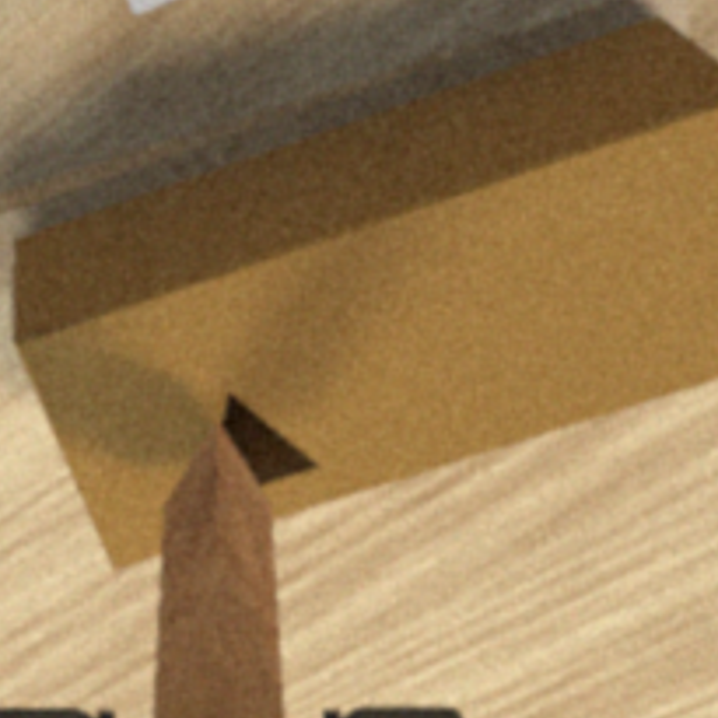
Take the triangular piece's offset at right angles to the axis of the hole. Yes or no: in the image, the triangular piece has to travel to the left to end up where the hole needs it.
No

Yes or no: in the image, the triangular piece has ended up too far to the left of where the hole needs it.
Yes

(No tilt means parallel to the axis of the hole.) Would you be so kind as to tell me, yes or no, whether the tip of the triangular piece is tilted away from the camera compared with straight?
Yes

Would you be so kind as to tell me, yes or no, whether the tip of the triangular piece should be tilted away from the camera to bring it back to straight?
No

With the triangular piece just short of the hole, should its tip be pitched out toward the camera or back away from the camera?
Out toward the camera

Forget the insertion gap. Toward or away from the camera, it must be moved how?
Away from the camera

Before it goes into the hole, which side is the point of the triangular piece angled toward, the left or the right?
It's angled toward the right.

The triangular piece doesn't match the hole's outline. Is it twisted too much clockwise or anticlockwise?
clockwise

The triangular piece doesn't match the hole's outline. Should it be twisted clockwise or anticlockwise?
anticlockwise
